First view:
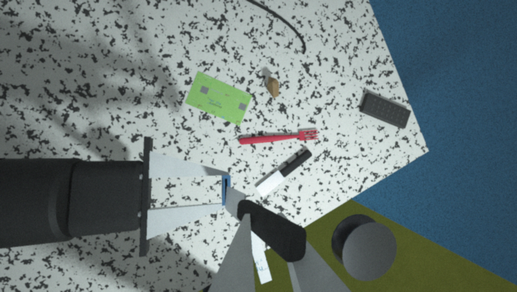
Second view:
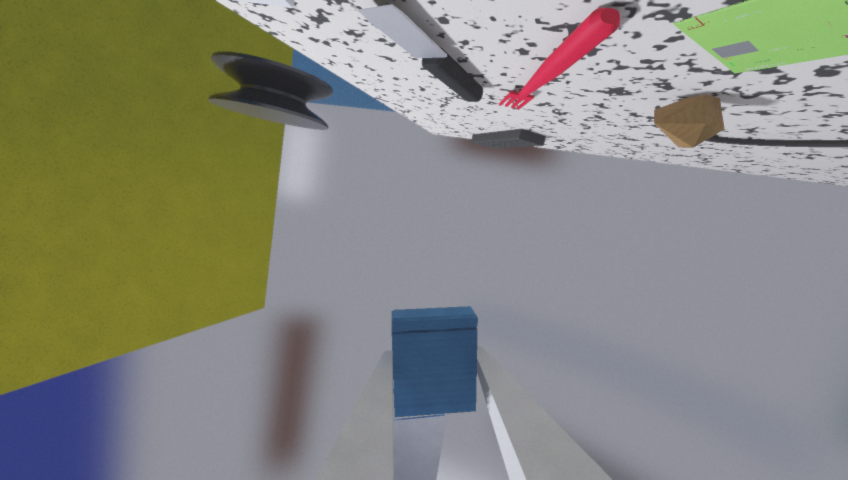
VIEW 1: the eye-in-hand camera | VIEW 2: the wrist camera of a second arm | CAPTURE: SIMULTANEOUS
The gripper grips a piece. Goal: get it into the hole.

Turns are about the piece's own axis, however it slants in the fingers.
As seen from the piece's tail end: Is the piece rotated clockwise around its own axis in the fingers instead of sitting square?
yes
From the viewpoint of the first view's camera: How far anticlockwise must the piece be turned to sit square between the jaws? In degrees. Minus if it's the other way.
6
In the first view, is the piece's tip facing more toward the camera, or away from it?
away
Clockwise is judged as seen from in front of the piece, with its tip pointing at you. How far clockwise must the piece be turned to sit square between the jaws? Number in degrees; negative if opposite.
6
